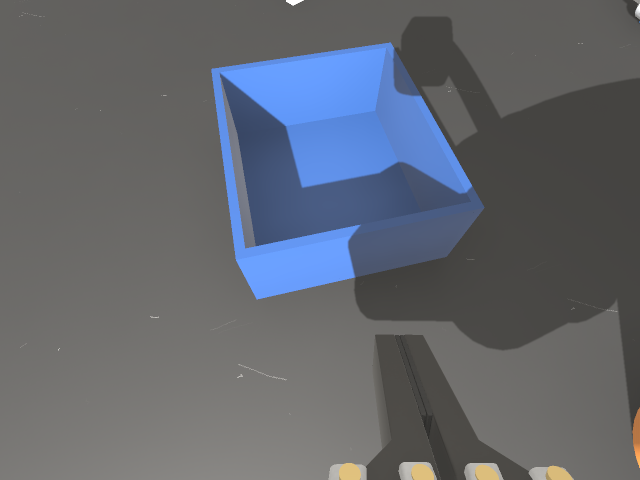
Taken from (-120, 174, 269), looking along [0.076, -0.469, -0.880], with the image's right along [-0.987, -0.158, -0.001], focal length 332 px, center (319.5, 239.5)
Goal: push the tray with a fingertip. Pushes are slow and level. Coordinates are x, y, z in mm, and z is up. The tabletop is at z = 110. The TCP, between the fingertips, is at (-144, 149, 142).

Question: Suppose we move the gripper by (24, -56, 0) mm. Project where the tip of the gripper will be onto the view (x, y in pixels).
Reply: (349, 216)

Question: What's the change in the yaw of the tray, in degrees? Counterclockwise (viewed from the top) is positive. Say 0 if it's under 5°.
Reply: 0

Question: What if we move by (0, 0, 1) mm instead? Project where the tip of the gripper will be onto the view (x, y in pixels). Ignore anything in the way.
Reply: (398, 353)

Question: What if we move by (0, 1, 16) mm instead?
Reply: (406, 349)

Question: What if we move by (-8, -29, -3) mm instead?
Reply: (418, 286)

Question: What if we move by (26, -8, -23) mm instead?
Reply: (329, 334)

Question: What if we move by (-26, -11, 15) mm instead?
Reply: (485, 323)

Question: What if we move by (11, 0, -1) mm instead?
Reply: (366, 349)
